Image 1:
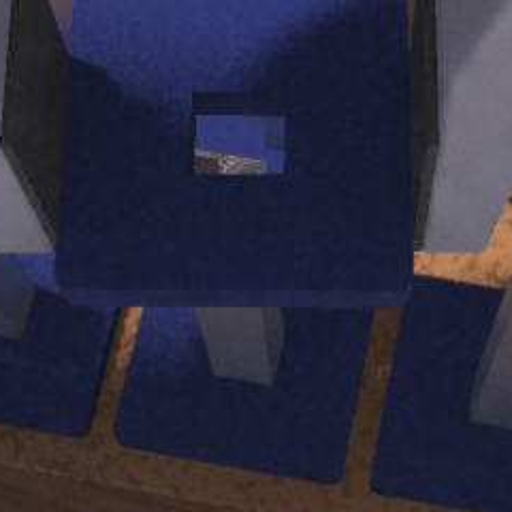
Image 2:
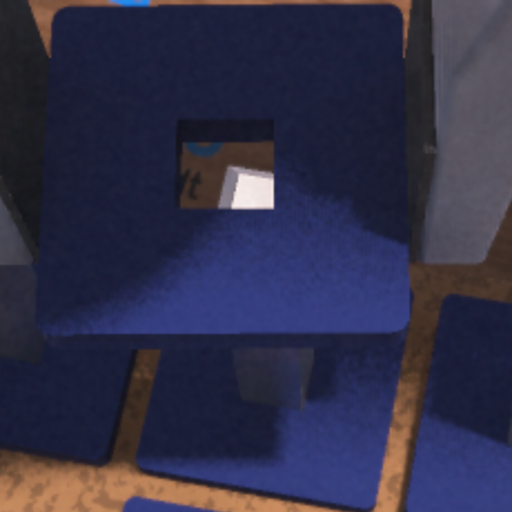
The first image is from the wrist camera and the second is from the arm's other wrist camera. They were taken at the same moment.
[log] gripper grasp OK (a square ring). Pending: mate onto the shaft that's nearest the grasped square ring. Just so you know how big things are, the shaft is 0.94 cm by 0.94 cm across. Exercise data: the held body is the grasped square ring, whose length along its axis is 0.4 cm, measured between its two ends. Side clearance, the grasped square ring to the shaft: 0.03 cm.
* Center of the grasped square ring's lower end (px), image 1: (240, 155)
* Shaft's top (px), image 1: (216, 182)
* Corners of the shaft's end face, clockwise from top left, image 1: (197, 155), (246, 164), (236, 208), (186, 200)
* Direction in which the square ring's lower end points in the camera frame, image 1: [-0.01, 0.26, 0.97]
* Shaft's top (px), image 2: (259, 201)
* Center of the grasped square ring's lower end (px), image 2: (228, 184)
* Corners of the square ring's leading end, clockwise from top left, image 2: (62, 32), (400, 29), (407, 348), (44, 351)
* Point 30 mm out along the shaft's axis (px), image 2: (240, 10)
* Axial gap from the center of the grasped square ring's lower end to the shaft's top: 4.4 mm
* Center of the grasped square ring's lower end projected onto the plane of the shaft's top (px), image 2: (231, 206)
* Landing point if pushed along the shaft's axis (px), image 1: (243, 176)
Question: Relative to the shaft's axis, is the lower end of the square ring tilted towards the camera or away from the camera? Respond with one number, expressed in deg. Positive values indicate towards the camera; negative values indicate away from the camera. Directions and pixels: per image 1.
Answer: 1
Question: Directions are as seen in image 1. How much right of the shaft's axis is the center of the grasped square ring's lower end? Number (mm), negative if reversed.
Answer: 3.1
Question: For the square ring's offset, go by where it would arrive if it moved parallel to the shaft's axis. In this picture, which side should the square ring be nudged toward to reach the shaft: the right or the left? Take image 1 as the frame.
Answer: It should be nudged toward the left.
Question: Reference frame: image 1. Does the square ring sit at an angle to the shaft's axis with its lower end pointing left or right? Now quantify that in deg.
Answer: Left, 1 deg
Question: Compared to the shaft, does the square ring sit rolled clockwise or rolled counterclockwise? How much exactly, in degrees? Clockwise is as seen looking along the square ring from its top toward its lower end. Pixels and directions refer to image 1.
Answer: Counterclockwise, 11 deg
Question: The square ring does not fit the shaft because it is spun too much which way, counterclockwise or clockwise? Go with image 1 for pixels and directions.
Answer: counterclockwise
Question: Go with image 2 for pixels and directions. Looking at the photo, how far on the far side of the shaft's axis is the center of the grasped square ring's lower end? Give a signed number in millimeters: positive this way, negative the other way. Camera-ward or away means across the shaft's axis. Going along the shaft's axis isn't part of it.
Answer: -0.3
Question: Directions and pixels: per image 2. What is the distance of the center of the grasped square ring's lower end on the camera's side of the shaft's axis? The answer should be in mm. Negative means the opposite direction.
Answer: 0.3
